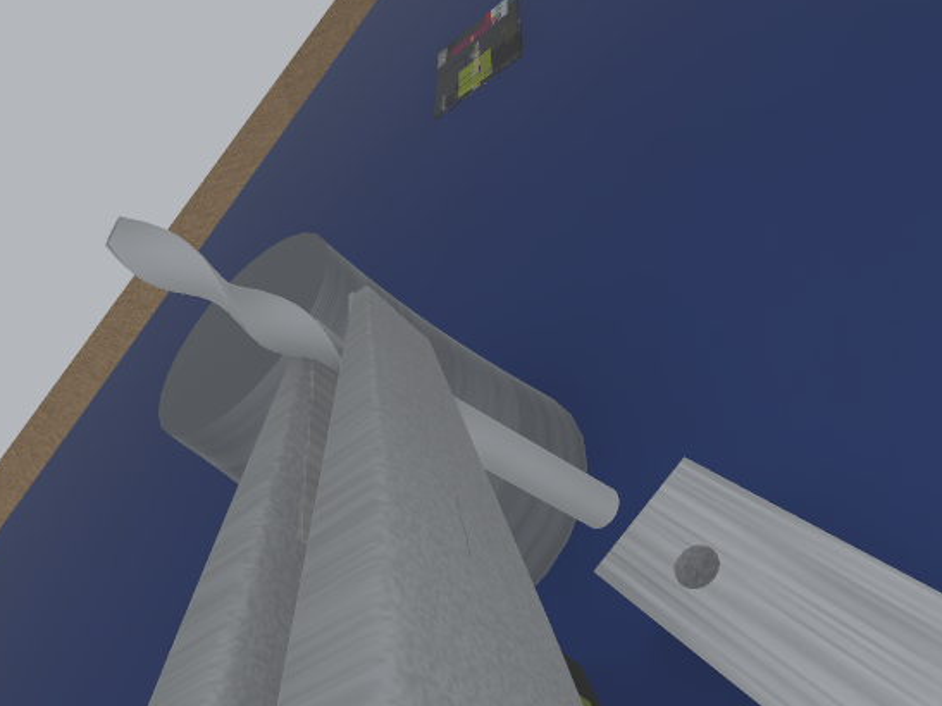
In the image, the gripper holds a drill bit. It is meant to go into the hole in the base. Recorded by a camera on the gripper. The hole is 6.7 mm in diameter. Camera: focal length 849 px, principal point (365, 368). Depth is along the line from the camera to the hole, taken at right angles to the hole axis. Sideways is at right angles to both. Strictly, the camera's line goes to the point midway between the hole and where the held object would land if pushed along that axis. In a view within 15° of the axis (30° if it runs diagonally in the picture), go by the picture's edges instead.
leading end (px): (604, 509)
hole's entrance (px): (696, 566)
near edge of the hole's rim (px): (712, 580)
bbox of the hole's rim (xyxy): [674, 545, 719, 588]
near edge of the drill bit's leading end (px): (613, 518)
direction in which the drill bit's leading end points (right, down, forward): [0.80, 0.46, 0.39]
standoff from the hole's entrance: 21.8 mm
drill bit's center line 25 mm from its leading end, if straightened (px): (483, 403)
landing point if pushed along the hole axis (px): (690, 584)
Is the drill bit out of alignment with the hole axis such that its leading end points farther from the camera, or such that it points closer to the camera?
closer
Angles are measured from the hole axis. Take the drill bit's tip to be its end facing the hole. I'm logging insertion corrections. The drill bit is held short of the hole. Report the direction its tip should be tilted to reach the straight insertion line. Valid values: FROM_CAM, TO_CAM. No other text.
FROM_CAM
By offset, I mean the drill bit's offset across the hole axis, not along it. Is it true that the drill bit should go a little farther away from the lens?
Yes
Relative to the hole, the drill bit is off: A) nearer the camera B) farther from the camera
A
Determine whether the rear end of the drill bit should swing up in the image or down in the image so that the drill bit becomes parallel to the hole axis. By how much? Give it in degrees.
9 deg up
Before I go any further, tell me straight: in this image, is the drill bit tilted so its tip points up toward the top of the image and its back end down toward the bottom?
Yes
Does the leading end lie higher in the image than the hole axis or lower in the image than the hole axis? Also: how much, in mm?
2.4 mm lower
